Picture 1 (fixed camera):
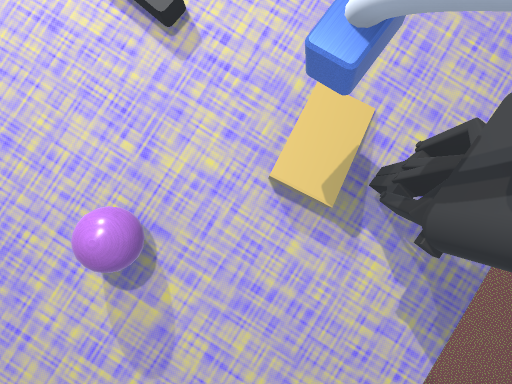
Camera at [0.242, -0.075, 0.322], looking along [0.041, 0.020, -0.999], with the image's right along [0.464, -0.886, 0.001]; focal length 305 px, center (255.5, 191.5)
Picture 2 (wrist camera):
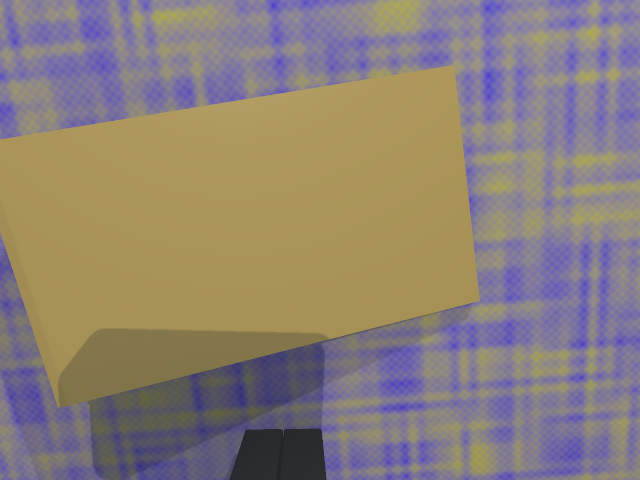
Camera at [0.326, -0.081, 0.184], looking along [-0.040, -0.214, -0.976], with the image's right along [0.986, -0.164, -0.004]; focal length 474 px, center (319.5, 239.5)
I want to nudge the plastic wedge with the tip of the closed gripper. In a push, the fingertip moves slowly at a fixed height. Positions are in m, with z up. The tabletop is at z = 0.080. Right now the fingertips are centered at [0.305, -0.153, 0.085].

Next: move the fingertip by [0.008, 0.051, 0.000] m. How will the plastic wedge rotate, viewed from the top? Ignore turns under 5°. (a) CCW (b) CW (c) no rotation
a
